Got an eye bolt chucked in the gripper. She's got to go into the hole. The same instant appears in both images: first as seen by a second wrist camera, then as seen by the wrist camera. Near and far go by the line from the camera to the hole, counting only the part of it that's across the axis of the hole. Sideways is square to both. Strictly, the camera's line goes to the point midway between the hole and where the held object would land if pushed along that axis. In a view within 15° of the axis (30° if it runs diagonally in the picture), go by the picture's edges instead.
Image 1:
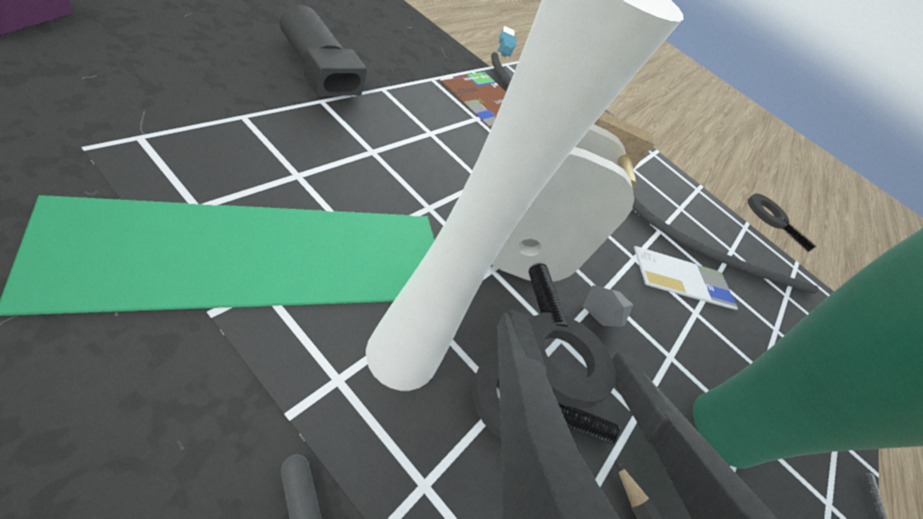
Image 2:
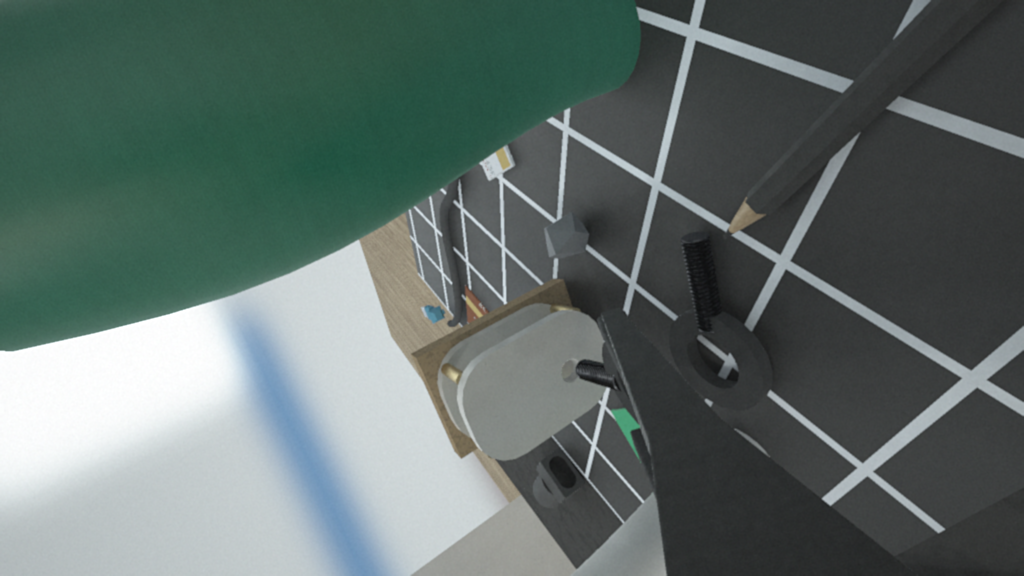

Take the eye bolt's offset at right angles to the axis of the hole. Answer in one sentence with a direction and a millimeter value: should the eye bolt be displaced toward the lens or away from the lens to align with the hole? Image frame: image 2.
It should be displaced 2.9 mm away from the lens.
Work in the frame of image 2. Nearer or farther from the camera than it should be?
nearer
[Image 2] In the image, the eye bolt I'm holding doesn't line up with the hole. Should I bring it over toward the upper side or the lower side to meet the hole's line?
lower
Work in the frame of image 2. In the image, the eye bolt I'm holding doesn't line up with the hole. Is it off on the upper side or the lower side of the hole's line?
upper
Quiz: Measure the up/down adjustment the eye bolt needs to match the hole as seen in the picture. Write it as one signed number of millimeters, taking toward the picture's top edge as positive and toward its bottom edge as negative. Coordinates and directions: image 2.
-2.4 mm
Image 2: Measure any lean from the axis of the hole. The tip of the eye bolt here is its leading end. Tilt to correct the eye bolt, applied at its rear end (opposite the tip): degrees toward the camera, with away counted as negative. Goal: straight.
-14°
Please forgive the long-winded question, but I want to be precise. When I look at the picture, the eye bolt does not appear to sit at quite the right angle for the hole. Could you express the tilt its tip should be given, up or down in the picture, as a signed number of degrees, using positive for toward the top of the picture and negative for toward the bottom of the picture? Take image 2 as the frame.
+3°
